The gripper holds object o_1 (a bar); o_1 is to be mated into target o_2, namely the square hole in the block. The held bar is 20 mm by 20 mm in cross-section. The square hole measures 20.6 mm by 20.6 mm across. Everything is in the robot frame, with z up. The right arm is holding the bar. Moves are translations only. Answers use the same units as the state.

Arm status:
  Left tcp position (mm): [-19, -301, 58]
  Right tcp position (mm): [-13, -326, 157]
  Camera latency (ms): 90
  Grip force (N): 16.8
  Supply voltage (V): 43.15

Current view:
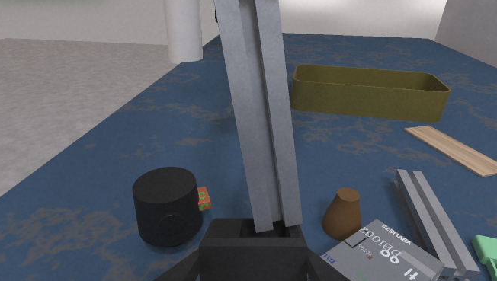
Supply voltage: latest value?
43.15 V
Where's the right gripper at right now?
[-13, -326, 157]
